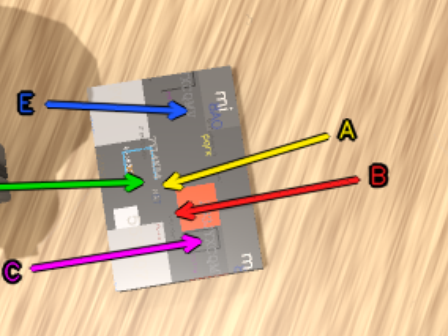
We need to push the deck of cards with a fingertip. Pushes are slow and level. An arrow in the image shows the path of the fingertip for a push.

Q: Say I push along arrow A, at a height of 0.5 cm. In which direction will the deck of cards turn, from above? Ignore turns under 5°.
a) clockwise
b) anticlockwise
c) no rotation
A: c
